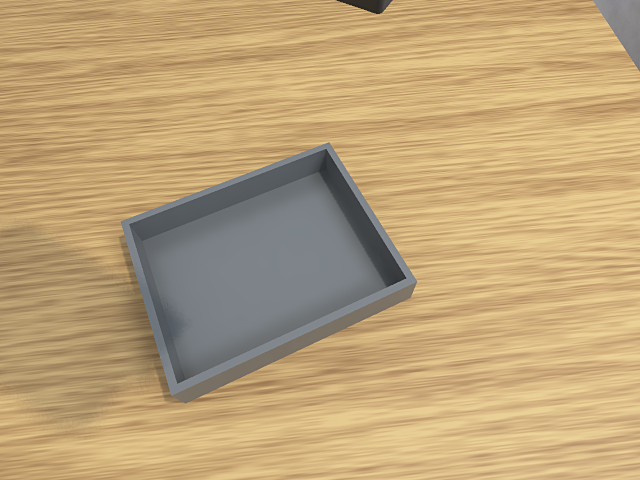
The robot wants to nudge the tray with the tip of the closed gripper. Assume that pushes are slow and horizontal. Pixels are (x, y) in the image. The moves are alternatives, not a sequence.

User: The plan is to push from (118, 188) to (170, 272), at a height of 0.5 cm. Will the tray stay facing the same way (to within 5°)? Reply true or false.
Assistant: false

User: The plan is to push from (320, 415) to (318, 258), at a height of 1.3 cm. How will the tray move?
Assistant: It slides, and turns counterclockwise by about 30° (seen from above).

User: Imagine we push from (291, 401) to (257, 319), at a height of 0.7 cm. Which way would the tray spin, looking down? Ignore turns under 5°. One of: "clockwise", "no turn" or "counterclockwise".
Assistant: clockwise
